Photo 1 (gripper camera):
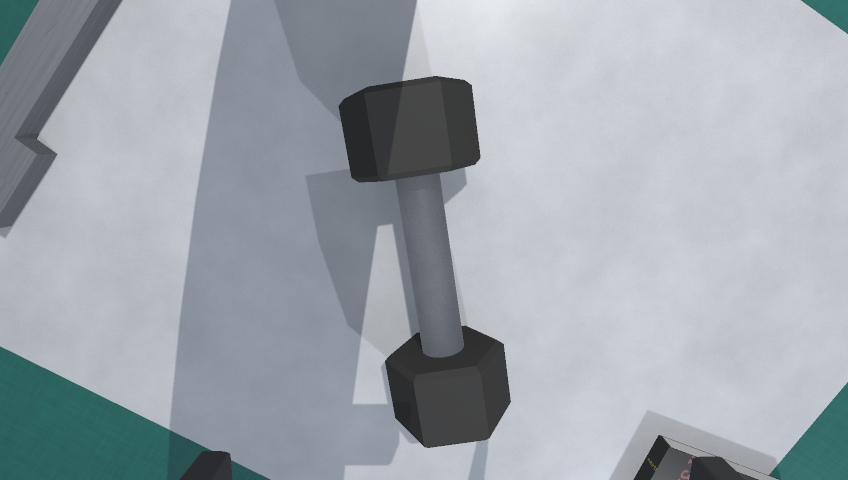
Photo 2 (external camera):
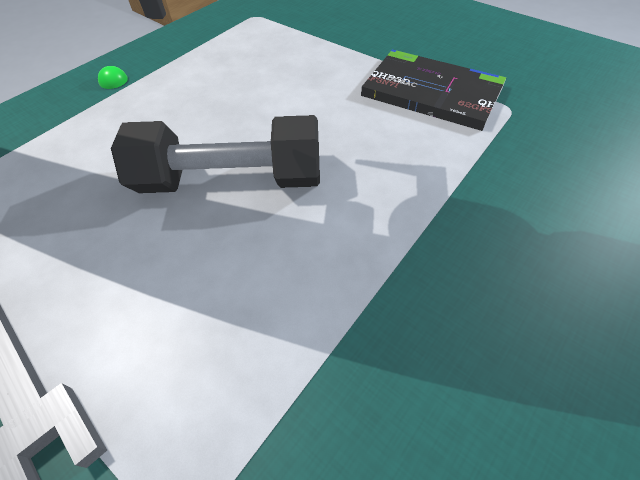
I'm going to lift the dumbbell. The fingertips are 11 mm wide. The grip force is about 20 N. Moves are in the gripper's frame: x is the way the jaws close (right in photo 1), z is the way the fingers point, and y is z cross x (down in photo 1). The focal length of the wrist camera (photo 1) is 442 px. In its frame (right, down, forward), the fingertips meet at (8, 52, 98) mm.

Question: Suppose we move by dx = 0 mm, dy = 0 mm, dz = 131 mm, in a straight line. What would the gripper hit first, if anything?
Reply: Nothing

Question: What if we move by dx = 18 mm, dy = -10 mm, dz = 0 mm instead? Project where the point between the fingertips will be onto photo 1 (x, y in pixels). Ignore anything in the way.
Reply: (546, 434)
